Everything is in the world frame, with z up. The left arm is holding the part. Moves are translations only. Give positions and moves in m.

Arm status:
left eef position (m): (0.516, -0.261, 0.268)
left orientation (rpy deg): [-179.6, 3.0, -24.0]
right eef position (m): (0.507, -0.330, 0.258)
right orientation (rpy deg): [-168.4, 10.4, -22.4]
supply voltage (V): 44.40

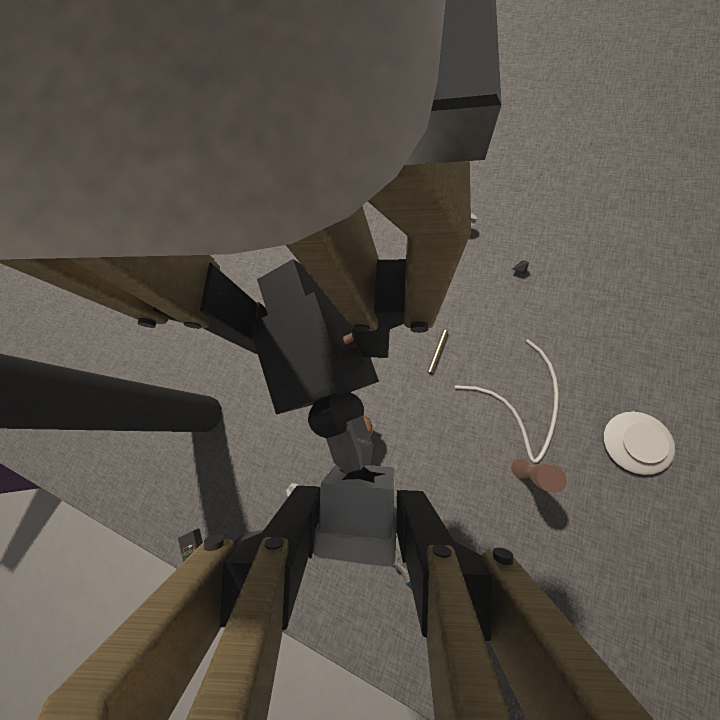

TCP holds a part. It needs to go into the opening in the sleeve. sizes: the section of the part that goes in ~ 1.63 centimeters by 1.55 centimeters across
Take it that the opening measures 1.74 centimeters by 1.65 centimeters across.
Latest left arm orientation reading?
[-179.6, 3.0, -24.0]
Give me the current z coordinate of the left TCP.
0.268 m
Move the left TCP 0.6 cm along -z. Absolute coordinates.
(0.516, -0.261, 0.262)
